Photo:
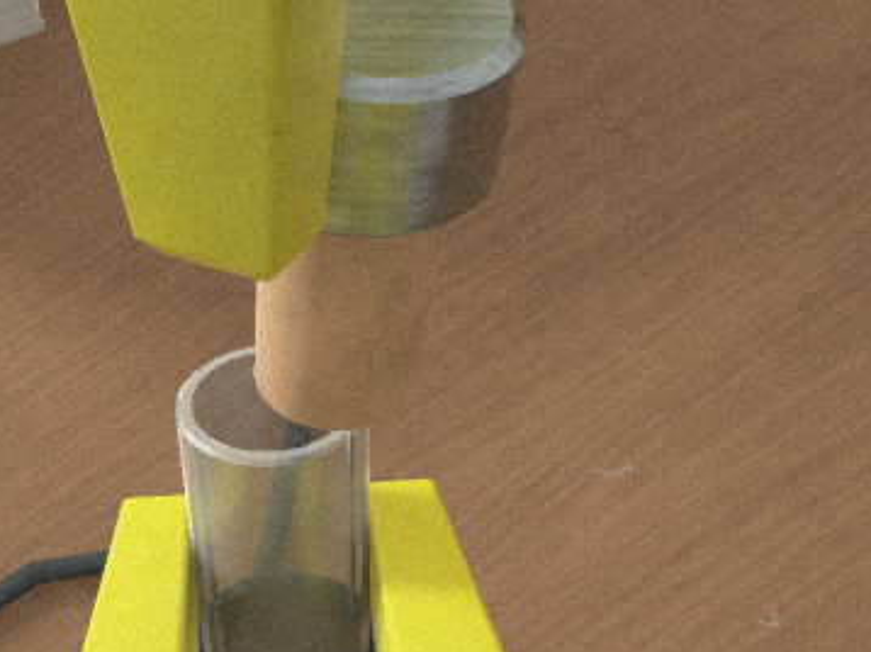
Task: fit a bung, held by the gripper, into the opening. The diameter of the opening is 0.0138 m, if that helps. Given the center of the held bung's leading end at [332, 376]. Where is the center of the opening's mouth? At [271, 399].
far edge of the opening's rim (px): [270, 351]
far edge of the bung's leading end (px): [329, 325]
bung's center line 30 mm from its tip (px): [378, 7]
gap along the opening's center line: 9.2 mm

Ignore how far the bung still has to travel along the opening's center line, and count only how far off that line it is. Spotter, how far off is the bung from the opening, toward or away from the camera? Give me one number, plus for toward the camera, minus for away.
+9.3 mm

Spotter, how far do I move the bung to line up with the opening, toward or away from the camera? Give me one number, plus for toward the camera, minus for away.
-9.3 mm

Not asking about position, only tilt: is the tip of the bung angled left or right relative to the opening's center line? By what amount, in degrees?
left, 6°

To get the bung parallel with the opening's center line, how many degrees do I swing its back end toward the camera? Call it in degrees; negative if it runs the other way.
-5

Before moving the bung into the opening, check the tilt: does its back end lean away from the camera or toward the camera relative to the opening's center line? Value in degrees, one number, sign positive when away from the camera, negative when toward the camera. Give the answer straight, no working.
-5
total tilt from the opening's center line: 8°
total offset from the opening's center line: 10.5 mm
